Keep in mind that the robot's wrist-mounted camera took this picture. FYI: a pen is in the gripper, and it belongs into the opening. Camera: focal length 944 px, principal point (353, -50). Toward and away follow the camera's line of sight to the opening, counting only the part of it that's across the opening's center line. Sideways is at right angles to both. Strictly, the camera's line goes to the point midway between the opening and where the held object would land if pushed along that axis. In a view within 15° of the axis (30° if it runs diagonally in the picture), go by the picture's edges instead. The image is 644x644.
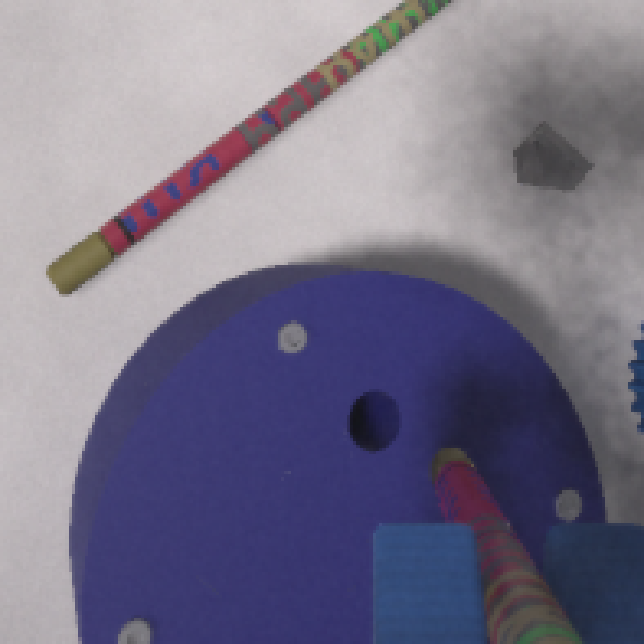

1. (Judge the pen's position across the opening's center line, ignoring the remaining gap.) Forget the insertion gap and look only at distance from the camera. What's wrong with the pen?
Too far from the camera.

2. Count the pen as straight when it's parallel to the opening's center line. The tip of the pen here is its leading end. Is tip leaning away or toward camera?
away

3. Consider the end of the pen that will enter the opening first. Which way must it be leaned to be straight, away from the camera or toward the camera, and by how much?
Toward the camera, 17.3°

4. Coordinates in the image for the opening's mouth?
(374, 421)

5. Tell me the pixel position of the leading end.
(450, 470)

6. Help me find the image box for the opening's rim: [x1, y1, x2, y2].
[348, 390, 400, 451]

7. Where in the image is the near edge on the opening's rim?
(351, 407)

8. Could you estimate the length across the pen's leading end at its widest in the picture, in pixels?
35

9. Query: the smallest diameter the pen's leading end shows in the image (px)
31

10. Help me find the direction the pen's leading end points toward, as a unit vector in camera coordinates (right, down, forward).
[0.00, 0.32, 0.95]

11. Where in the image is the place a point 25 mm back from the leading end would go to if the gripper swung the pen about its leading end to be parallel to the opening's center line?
(523, 513)

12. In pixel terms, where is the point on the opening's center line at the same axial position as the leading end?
(387, 428)
